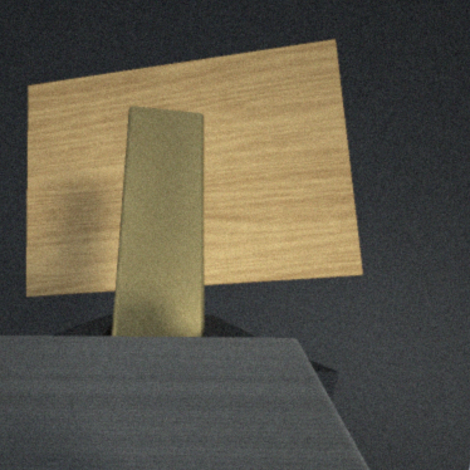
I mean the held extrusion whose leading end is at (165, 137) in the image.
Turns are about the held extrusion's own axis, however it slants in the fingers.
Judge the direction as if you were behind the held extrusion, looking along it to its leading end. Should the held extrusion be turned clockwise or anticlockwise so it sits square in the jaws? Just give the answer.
Anticlockwise
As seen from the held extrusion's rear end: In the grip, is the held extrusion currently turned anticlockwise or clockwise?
Clockwise
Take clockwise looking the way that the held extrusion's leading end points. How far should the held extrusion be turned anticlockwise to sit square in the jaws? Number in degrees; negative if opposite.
+8
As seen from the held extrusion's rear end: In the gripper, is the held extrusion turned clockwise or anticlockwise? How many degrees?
8° clockwise
